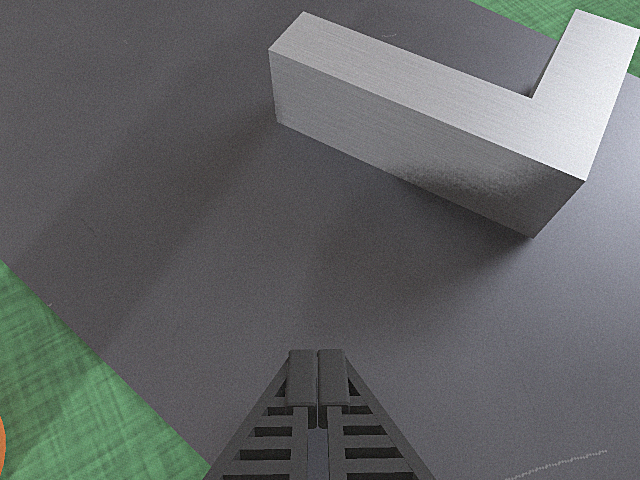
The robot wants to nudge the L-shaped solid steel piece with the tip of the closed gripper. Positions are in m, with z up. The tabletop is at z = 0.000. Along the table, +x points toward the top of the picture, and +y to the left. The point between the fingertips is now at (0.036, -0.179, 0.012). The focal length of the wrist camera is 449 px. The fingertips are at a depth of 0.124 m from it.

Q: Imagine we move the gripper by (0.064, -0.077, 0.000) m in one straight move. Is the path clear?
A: No

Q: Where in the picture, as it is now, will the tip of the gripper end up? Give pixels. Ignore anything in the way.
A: (542, 173)

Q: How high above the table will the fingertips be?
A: 0.012 m

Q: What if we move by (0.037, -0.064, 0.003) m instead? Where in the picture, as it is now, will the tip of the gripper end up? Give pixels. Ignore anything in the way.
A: (525, 239)

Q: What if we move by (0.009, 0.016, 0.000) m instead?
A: (262, 327)

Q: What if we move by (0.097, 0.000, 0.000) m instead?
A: (317, 101)

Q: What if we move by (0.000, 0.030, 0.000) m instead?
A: (209, 360)

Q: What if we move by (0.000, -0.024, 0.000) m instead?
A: (404, 360)
